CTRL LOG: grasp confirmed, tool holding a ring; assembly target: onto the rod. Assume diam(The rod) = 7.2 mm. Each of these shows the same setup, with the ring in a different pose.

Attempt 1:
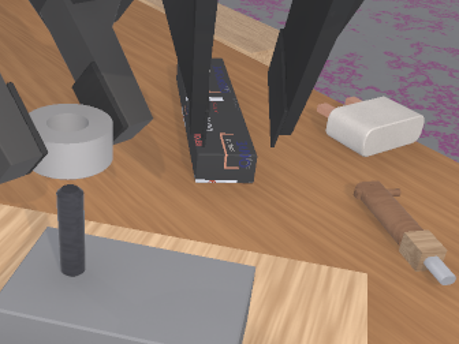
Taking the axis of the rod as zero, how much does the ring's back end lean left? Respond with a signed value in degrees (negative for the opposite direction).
+0.1

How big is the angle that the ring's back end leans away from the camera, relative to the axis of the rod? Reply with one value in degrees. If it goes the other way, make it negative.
-0.1

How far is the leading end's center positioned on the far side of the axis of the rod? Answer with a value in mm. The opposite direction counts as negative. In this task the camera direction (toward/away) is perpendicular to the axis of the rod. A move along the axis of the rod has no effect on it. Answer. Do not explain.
-1.4

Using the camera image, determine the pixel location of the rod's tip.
(69,188)

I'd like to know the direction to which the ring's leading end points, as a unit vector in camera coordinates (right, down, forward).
[-0.07, 0.82, 0.57]

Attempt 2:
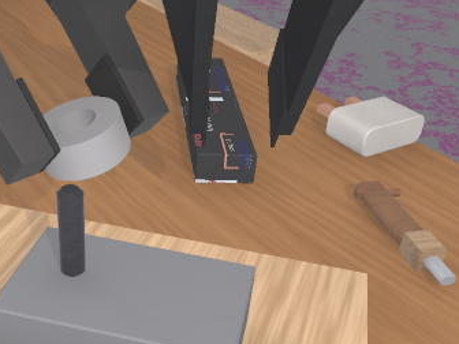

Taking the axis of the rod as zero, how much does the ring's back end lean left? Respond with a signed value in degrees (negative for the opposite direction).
+17.3

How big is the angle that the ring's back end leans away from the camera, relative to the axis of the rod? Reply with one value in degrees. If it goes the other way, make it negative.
-2.8

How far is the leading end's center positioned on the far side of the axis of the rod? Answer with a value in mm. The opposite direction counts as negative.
-5.3

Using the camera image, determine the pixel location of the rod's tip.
(69,188)

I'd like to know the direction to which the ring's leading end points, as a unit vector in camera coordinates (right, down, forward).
[0.22, 0.75, 0.63]

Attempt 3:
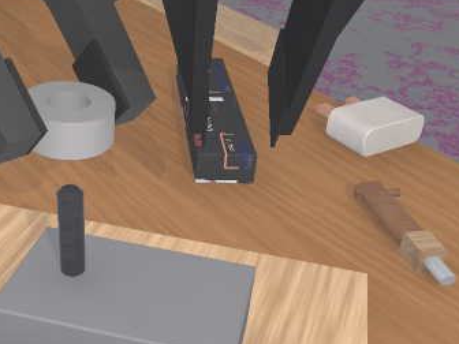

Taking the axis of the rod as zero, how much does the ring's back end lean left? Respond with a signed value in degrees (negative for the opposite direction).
-2.1

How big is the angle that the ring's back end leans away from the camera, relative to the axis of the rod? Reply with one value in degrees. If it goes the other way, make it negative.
-2.0

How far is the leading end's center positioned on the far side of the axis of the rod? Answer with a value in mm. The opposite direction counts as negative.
-3.4

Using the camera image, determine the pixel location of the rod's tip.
(69,188)

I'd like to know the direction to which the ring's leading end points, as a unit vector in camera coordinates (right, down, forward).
[-0.11, 0.80, 0.59]

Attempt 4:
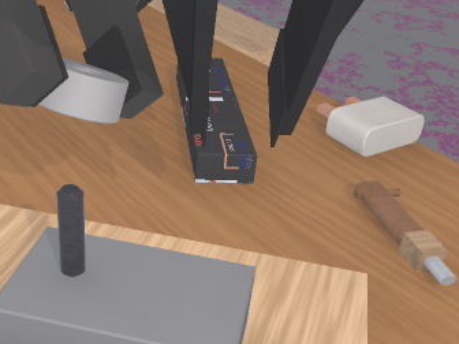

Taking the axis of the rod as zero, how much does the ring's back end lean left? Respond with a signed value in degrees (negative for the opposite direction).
-15.9

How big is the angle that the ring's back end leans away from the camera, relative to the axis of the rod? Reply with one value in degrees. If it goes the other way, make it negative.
+14.4

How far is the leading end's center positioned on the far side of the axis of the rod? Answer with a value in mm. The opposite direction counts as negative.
-2.3

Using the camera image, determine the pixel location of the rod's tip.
(69,188)

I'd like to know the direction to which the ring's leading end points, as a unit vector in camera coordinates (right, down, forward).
[-0.30, 0.91, 0.28]

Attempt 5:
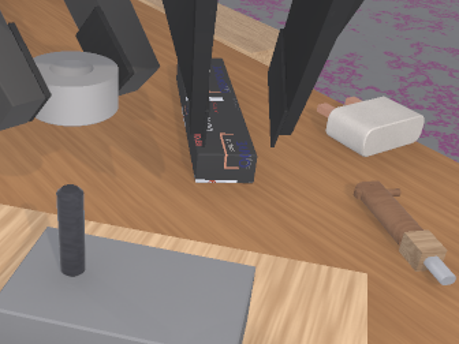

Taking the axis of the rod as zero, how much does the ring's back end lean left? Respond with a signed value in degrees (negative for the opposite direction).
+0.5

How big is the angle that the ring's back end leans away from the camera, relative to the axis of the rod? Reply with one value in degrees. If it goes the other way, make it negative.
-0.3

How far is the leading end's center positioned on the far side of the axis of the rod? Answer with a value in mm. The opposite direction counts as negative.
+0.1

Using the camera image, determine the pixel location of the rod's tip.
(69,188)

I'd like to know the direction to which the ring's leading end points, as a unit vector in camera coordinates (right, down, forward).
[-0.07, 0.82, 0.57]

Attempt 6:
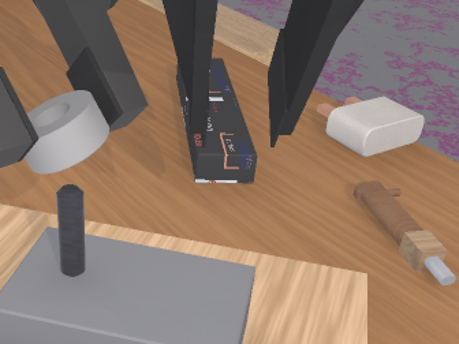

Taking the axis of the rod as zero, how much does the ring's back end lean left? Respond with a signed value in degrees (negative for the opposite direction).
+26.4

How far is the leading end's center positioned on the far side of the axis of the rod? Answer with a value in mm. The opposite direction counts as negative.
-1.7

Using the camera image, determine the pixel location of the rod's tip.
(69,188)

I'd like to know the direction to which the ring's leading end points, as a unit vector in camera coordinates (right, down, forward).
[0.38, 0.75, 0.54]

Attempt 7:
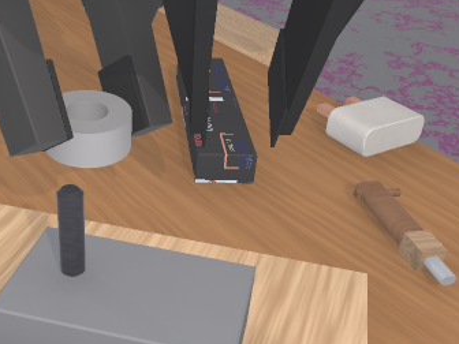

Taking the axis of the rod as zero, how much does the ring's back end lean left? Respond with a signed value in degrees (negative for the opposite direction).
-0.1

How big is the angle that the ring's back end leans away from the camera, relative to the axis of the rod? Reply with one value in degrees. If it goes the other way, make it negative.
-3.8

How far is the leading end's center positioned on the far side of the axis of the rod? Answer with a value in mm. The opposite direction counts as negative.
+0.9

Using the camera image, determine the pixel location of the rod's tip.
(69,188)

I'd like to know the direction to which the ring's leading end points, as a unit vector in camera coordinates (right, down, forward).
[-0.08, 0.78, 0.62]

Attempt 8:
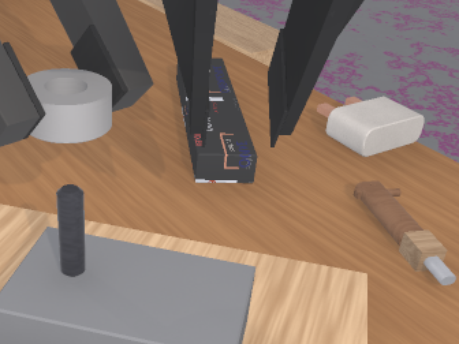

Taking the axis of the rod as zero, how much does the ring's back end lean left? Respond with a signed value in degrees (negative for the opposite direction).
0.0

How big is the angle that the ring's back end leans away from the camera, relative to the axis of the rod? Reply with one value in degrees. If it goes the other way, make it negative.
0.0

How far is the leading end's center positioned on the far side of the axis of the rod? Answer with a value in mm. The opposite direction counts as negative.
0.0

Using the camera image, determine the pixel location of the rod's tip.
(69,188)

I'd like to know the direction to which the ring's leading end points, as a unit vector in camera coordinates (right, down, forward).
[-0.07, 0.82, 0.56]
